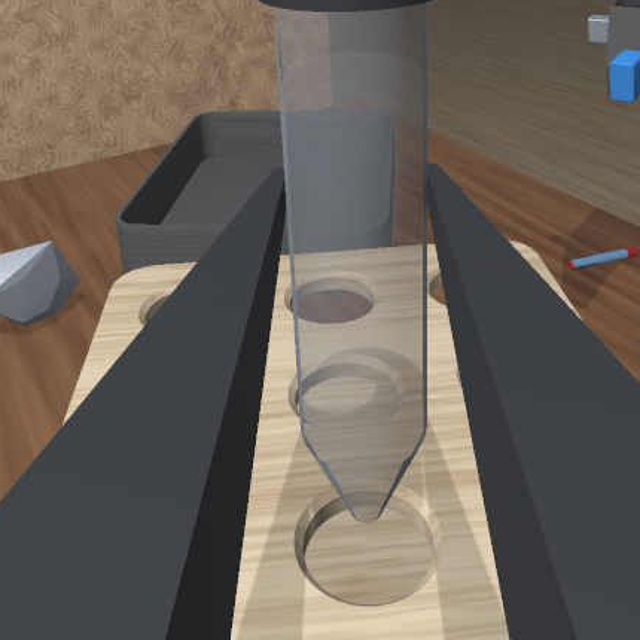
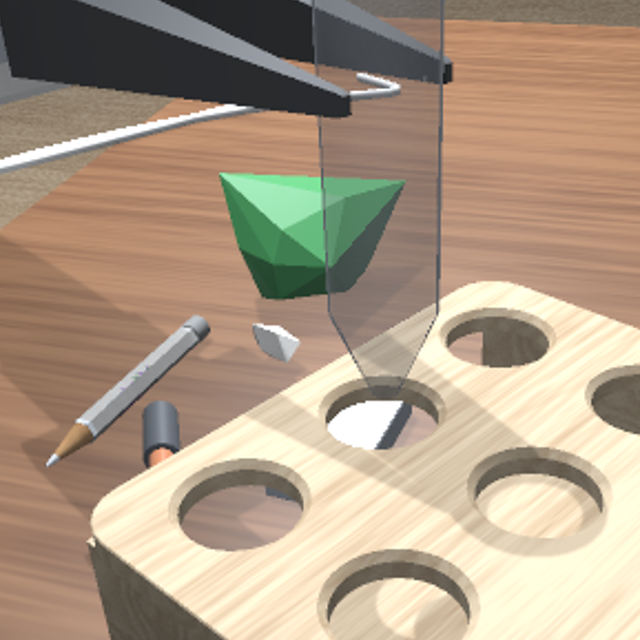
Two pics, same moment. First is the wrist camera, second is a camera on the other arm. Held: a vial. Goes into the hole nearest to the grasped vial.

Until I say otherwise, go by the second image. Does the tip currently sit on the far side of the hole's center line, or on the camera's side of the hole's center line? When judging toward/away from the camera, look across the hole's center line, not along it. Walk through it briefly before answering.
The second image: tip at x=385, y=392, hole at x=382, y=410
The first image: tip at x=366, y=510, hole at x=368, y=536
Let g be the gap along the axis, d the offset away from the second image's camera, and s the offset to the right in the second image
s ≈ 1.0 mm
In the second image it looks 4.8 mm out along the axis: 0.82 g + 0.57 d = 4.8
In the first image it looks 5.2 mm out along the axis: 0.67 g - 0.56 d + 0.49 s = 5.2
Solving: g = 6.4 mm, d = -0.8 mm
Answer: Camera's side

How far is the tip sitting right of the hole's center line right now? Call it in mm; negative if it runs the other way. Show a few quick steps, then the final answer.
Tip at x=385, y=392, hole at x=382, y=410
Gap along the axis ≈ 6.4 mm
Pushed straight in, it lands at x=385, y=412
Its miss has a component of 3.7 px right
Scale that way ≈ 3.76 px/mm
Offset = 3.7 / 3.76 = 1.0 mm
Answer: 1.0

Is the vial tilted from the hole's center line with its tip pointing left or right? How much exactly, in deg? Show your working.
Tip at x=385, y=392
50 mm back along its center line: x=381, y=215
If it were straight, that would be at x=381, y=215
The difference has a component of 0.2 px right
At about 4.26 px/mm, that's 0.2 / 4.26 = 0.0 mm
Its back end leans asin(0.0 / 50) = 0° that way
Answer: 0°
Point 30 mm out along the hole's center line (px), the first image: x=365, y=431
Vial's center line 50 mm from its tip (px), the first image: x=360, y=324
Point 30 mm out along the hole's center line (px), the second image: x=379, y=312
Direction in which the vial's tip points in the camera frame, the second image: [0.04, 0.82, 0.57]
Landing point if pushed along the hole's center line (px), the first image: x=366, y=532
